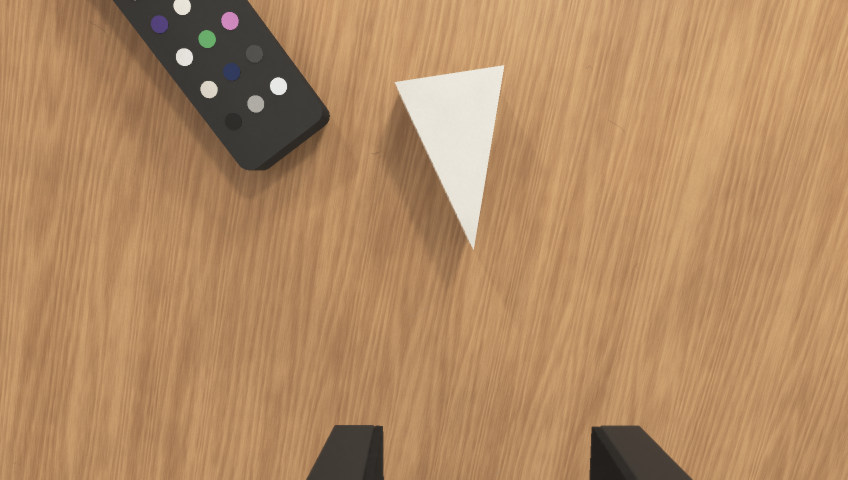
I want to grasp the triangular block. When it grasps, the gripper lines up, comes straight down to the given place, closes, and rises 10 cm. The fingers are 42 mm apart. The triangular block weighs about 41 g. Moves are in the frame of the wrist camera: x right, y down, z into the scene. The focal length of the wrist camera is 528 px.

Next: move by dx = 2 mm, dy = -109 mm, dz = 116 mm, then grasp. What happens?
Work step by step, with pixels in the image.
Open fingertips: (409, 93) and (509, 93)
Their height above the table: 11 mm
Way in: a finger hits the triangular block at (407, 109).
Answer: A finger hits the triangular block on the way in.
